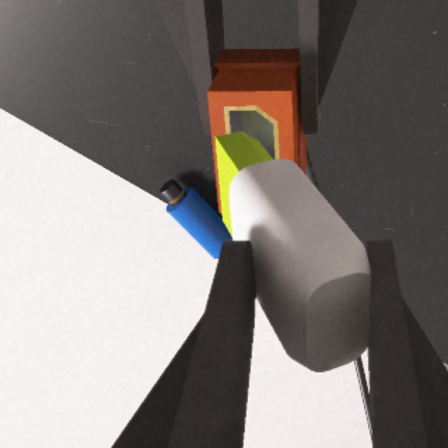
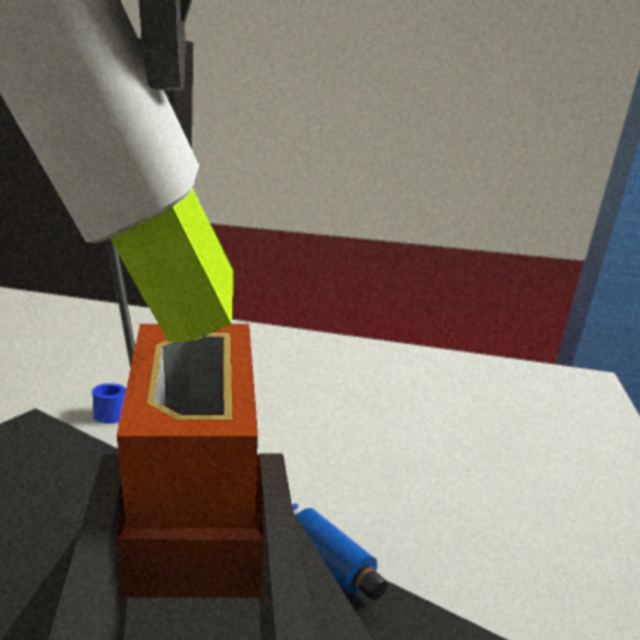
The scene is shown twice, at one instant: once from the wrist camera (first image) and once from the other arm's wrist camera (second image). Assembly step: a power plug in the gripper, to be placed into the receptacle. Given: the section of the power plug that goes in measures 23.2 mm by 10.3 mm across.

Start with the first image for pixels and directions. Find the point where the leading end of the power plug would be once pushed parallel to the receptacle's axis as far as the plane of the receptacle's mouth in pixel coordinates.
(245, 154)

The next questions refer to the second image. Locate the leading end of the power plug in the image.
(203, 309)

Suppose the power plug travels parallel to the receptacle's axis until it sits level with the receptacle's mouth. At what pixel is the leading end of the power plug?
(204, 372)

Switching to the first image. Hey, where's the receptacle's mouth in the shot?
(253, 154)

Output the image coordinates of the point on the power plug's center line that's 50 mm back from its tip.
(330, 311)

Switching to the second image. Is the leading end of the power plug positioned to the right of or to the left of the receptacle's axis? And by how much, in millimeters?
Right, 2.1 mm

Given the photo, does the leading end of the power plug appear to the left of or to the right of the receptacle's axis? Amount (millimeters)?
Right, 2.1 mm

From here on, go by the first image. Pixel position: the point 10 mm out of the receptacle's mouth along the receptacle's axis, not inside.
(249, 171)

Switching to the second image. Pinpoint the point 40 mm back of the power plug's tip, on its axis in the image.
(67, 48)

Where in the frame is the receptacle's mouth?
(191, 372)

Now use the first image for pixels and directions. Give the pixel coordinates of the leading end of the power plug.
(239, 174)

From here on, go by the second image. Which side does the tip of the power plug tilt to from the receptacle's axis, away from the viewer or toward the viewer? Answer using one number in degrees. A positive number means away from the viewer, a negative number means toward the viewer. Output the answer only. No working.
-8

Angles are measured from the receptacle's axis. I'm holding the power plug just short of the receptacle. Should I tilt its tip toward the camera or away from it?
Away from the camera.

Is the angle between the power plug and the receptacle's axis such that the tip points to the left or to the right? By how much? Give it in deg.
Right, 25°

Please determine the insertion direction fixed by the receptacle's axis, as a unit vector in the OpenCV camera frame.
[0.00, 0.83, 0.56]

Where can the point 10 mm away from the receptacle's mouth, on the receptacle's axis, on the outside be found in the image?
(189, 319)

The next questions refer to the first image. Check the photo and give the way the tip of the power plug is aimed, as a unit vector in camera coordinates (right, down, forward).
[-0.42, -0.49, 0.76]

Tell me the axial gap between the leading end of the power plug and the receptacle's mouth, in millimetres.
11.7 mm

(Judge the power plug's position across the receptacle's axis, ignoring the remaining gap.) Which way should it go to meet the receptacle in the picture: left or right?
Right

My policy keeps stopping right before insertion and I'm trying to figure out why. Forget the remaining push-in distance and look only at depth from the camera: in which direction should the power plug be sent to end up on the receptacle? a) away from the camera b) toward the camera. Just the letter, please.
b

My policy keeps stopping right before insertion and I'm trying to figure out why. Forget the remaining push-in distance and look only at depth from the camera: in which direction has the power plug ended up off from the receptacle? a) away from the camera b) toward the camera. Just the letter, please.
a
